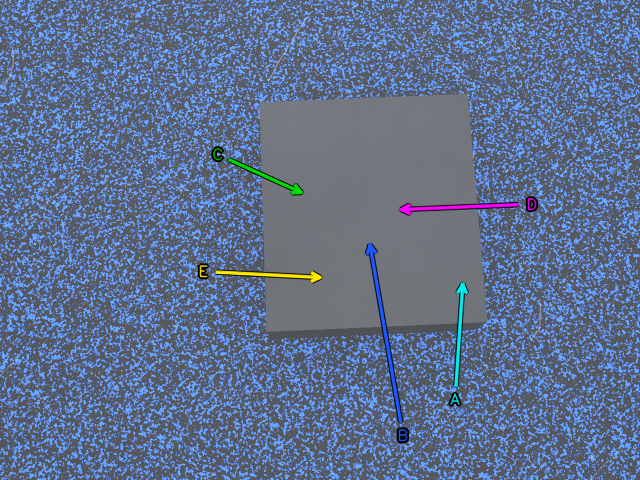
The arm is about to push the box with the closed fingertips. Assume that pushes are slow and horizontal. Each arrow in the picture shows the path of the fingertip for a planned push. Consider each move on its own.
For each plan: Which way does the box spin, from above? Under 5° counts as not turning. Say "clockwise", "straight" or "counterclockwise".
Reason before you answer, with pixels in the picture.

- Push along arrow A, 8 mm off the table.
Center of mass: [367, 218]
Path: [456, 385] to [462, 284]
Looking along the push, its line passes 43 mm right of the center of mass.
Pushing on the right turns it counterclockwise.
Answer: counterclockwise

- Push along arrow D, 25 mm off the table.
Center of mass: [367, 218]
Path: [517, 204] to [401, 209]
Looking along the push, its line passes 1 mm right of the center of mass.
That leaves almost no lever to turn it.
Answer: straight

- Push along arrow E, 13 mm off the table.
Center of mass: [367, 218]
Path: [216, 272] to [320, 277]
Looking along the push, its line passes 26 mm right of the center of mass.
Pushing on the right turns it counterclockwise.
Answer: counterclockwise
